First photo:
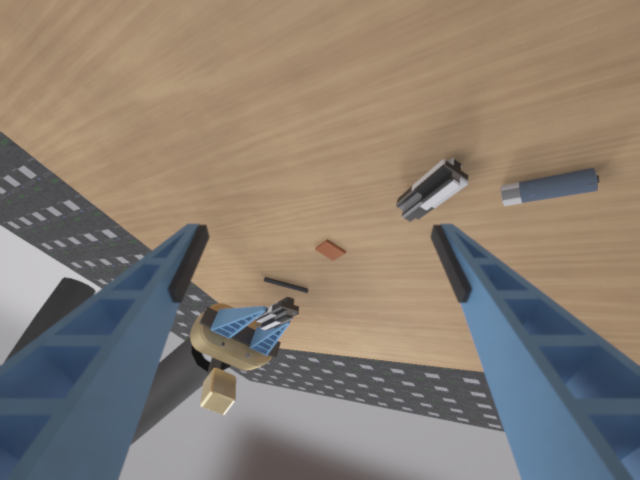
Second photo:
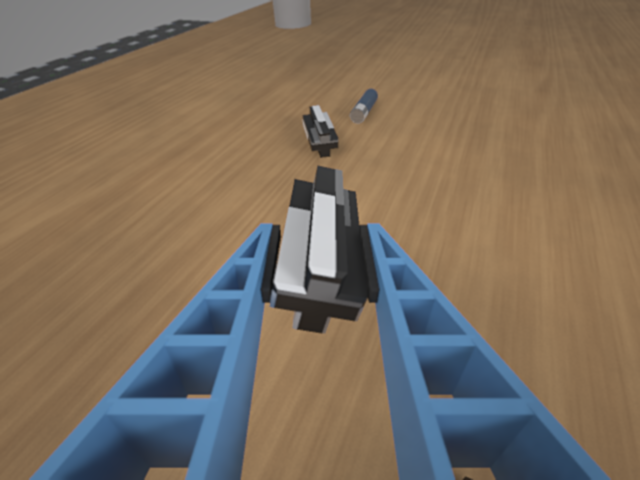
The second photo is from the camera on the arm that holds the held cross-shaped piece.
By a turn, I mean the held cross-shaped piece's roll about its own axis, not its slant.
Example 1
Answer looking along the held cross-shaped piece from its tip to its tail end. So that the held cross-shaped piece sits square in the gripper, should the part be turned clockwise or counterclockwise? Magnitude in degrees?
12° clockwise
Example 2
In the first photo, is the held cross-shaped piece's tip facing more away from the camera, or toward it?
toward
